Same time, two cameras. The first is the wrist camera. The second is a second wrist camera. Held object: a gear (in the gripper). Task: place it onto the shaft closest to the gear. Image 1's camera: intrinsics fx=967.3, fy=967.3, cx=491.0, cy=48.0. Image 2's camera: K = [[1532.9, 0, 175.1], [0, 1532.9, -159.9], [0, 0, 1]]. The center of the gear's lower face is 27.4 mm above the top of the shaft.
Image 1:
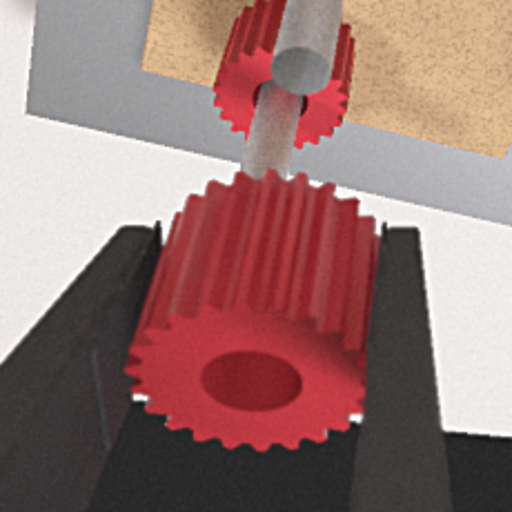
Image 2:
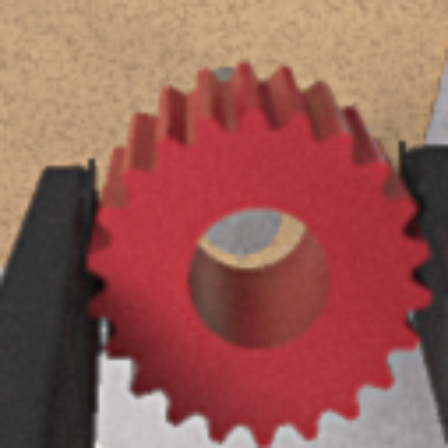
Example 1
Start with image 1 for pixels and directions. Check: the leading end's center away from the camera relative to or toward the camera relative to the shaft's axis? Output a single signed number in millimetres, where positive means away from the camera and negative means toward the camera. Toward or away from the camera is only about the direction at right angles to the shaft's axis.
8.8
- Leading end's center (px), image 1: (278, 246)
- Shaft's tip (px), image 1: (300, 71)
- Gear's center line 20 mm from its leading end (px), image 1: (253, 373)
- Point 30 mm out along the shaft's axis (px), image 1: (270, 213)
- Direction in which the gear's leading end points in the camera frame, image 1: [-0.03, -0.59, 0.81]
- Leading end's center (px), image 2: (248, 207)
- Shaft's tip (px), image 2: (241, 216)
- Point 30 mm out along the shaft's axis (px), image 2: (252, 307)
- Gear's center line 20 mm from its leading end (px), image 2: (258, 274)
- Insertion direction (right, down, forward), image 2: [0.01, -0.05, 1.00]
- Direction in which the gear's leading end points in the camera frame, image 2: [0.01, -0.05, 1.00]
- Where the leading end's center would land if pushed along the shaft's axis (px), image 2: (238, 139)
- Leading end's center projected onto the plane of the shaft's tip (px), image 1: (304, 116)
